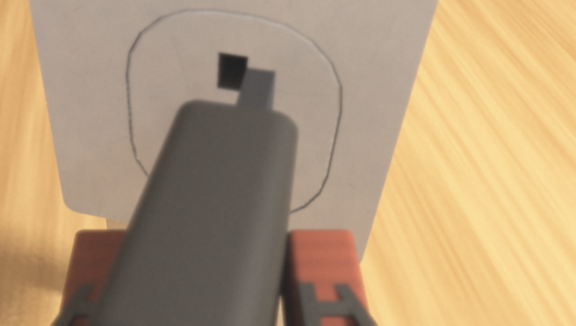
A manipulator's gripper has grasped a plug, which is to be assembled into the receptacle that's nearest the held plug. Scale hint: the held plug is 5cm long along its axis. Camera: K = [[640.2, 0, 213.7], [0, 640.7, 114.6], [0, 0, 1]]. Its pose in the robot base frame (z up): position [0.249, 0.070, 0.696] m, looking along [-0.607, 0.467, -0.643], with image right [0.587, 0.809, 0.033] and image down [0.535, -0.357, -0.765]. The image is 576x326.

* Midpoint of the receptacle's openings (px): (228, 126)

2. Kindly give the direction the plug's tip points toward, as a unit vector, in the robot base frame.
[-0.66, 0.75, 0.00]

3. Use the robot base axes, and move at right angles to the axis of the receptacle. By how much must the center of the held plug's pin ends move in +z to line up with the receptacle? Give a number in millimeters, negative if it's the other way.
-3.1
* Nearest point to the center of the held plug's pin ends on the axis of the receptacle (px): (221, 150)
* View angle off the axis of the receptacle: 42°
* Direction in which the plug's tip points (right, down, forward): [0.22, -0.62, 0.75]
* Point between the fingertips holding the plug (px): (214, 259)
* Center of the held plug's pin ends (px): (257, 142)

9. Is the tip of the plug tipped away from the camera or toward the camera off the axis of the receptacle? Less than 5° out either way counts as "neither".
neither
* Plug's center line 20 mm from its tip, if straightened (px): (231, 243)
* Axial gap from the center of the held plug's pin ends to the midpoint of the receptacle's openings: 6.0 mm

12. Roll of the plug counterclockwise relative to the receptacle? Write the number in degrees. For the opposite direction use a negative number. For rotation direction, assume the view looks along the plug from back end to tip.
+2
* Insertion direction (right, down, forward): [0.22, -0.62, 0.75]
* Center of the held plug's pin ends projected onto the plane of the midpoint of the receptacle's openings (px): (264, 118)
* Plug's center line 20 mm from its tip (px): (231, 243)

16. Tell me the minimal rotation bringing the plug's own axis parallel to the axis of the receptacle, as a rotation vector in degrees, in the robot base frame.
[0, 0, 0]

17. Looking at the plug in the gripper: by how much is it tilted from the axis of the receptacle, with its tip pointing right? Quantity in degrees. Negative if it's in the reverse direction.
0

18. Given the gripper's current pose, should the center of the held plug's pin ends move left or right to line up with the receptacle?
Left

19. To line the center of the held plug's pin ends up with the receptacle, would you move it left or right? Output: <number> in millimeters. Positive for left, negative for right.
+5.1

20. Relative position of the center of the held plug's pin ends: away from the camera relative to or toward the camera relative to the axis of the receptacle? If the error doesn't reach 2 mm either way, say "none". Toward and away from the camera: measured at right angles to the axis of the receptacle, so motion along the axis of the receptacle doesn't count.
Toward
